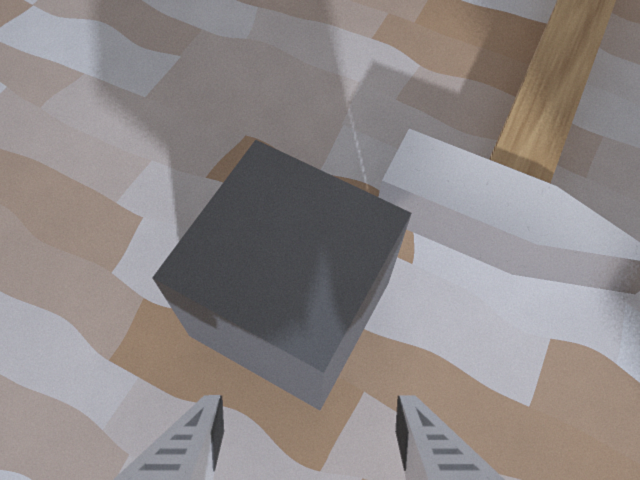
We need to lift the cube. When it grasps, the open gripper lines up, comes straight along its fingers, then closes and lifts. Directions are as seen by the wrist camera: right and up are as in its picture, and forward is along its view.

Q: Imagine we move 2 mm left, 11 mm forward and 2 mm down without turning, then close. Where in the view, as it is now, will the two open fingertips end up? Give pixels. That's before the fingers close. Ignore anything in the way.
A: (223, 409) and (385, 409)

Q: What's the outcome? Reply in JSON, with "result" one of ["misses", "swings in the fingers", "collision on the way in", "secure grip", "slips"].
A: {"result": "misses"}

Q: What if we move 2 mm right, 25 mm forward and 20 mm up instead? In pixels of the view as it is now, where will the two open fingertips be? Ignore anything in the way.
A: (241, 330) and (391, 331)

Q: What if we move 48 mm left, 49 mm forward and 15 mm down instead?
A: (119, 412) and (253, 412)

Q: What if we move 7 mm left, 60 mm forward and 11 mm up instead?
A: (231, 338) and (358, 339)

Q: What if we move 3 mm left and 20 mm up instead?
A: (212, 344) and (385, 345)

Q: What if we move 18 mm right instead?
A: (285, 412) and (457, 412)

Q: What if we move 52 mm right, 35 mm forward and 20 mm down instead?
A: (387, 437) and (528, 437)

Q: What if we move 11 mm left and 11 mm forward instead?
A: (193, 403) and (356, 403)
